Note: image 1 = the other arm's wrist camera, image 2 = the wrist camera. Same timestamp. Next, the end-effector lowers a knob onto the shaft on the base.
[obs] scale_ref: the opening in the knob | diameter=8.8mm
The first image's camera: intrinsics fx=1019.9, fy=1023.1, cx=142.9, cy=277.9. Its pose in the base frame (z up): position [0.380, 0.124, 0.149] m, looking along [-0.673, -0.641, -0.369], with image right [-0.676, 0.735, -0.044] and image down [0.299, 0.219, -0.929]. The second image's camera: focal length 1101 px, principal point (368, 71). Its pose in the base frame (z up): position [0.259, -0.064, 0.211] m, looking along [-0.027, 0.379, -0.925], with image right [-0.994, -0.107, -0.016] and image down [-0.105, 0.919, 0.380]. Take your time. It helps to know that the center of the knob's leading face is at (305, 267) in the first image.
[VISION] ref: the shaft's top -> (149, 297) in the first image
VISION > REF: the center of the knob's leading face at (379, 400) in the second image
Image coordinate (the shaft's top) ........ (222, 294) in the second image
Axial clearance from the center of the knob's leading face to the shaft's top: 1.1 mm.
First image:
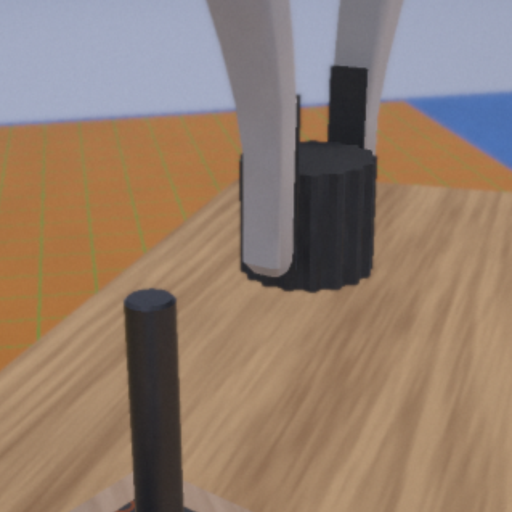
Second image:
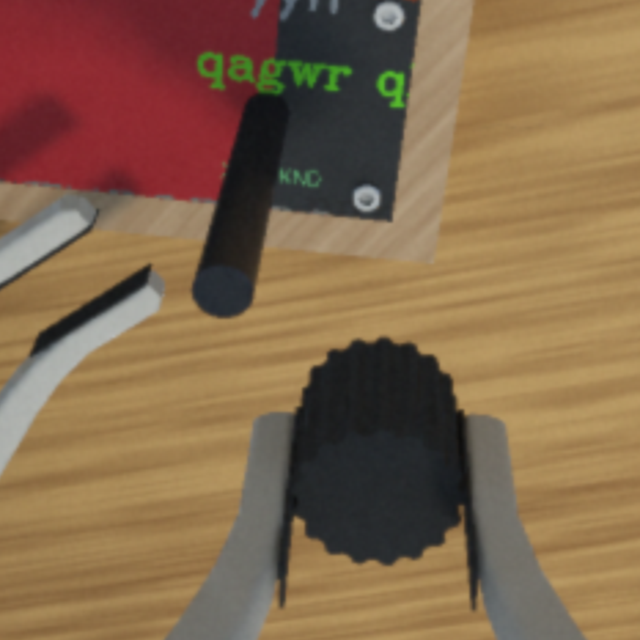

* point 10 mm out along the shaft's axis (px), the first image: (147, 237)
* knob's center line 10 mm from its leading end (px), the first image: (306, 209)
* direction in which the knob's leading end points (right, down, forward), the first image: [0.04, 0.93, 0.37]
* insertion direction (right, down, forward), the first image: [0.04, 0.93, 0.37]
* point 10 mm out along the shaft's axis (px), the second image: (211, 340)
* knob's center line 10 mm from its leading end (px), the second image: (378, 451)
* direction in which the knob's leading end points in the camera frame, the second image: [0.02, -0.38, 0.92]
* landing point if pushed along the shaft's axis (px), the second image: (379, 395)
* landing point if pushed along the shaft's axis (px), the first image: (305, 273)
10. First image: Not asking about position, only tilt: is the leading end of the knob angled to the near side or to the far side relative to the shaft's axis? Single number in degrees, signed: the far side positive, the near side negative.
0.0
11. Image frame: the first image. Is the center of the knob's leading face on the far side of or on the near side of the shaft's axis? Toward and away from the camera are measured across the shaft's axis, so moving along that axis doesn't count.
far side
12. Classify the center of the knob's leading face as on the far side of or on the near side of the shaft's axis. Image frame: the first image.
far side
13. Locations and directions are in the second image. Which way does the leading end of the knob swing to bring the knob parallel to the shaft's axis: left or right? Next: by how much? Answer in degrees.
0.0 degrees
